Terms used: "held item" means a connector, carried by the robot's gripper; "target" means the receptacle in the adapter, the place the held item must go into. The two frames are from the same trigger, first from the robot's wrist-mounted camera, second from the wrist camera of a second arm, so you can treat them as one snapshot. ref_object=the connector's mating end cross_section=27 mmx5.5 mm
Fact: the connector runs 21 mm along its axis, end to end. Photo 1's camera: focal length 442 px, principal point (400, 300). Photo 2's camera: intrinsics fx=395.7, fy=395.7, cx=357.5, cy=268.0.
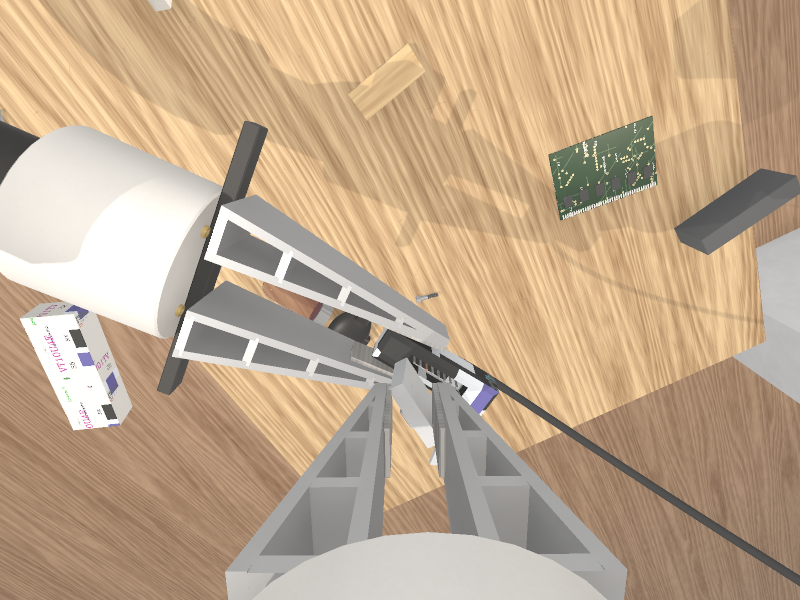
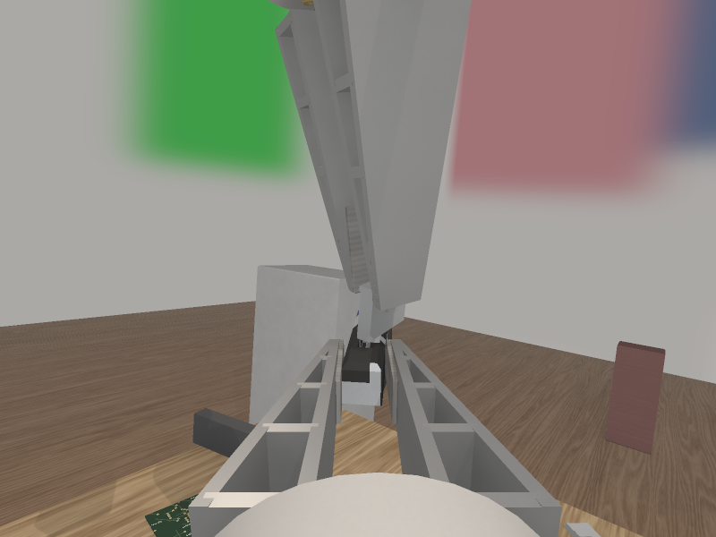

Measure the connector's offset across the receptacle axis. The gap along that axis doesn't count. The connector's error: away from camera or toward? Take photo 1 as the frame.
Away from the camera.

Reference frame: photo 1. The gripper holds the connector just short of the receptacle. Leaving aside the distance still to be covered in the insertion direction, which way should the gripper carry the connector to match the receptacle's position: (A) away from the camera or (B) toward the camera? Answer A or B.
B

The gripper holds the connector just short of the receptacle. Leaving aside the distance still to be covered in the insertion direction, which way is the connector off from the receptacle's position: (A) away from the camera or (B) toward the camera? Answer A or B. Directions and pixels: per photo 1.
A

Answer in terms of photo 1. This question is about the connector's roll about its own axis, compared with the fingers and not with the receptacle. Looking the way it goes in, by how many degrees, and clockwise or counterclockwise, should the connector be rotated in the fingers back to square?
It should be rotated 30° clockwise back to square.

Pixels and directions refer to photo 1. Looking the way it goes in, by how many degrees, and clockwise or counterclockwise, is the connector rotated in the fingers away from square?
It's rotated 30° counterclockwise away from square.

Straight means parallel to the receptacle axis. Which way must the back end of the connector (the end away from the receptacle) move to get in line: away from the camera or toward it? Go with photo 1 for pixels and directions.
Toward it

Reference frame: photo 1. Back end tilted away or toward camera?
away

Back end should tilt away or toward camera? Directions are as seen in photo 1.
toward

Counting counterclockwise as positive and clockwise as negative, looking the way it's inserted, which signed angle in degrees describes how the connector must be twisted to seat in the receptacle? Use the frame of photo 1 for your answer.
28°

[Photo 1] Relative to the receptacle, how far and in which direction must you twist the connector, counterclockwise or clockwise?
Twist it 28° counterclockwise.

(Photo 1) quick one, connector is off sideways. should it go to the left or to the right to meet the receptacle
to the right

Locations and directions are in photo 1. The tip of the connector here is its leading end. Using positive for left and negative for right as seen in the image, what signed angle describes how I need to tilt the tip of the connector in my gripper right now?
2°
